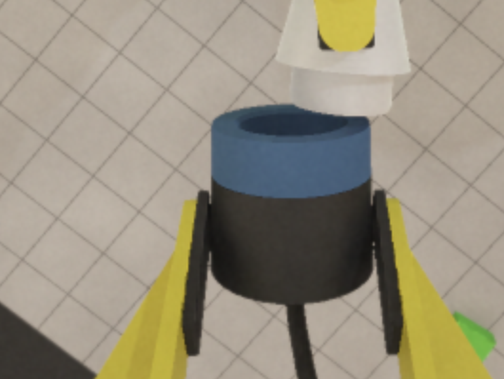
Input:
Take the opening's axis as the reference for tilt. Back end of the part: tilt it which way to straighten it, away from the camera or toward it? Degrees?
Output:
Toward the camera, 2°
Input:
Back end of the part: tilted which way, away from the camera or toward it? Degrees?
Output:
Away from the camera, 2°
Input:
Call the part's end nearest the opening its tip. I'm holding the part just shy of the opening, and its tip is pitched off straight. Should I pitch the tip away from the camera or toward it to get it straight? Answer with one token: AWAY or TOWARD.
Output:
AWAY
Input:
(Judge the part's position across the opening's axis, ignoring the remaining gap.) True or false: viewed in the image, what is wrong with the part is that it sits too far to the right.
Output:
True
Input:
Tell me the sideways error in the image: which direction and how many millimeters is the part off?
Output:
Right, 8.9 mm
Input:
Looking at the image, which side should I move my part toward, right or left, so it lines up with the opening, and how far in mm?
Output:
Left, 8.9 mm
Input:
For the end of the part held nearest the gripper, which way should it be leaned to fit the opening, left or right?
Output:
left
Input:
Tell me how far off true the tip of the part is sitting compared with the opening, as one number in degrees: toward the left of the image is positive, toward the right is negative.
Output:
5°
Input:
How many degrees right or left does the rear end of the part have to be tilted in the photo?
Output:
5° left.
